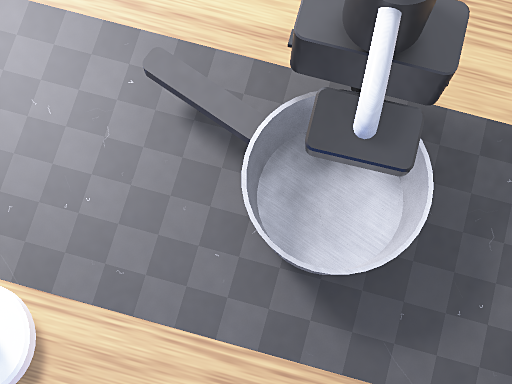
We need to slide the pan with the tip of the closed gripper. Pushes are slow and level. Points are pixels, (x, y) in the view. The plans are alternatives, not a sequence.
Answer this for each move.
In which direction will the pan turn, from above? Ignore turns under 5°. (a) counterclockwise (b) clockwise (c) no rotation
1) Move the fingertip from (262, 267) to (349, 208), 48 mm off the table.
a
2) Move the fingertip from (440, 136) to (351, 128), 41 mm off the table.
a
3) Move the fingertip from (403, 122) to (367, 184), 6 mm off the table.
b
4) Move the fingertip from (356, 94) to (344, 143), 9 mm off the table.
c
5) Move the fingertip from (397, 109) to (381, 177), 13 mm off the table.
b
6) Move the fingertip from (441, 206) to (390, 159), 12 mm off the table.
a
